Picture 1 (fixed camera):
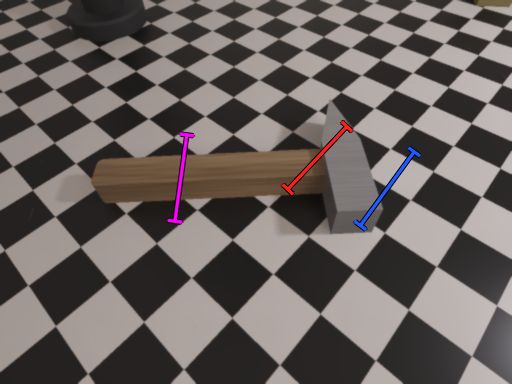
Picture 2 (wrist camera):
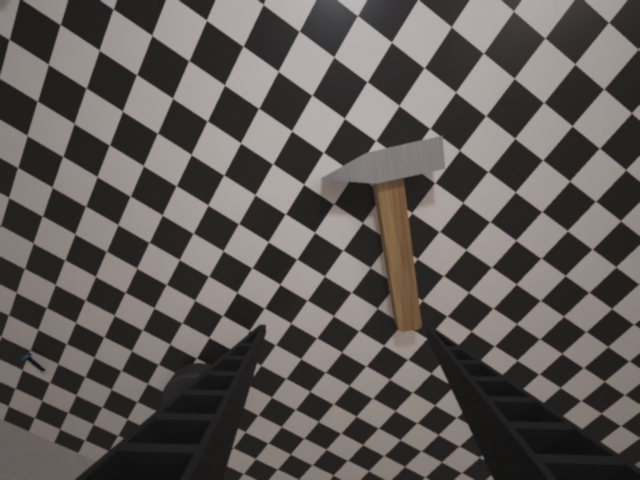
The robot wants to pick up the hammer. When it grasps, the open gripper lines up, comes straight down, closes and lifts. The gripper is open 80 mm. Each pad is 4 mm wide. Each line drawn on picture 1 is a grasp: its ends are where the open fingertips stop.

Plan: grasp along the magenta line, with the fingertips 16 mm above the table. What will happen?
It swings in the fingers, since they grip too far from its center of mass.
